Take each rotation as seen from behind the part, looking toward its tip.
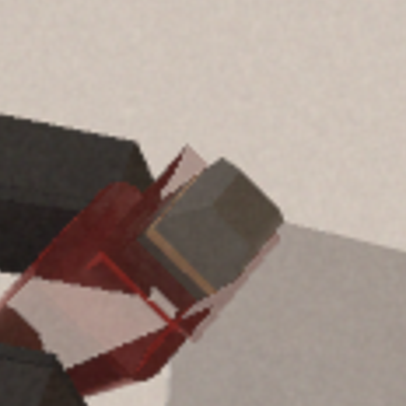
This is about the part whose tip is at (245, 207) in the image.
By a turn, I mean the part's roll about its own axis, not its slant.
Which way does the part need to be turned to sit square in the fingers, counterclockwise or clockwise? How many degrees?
19° clockwise

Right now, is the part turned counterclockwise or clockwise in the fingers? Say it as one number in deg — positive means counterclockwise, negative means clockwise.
19
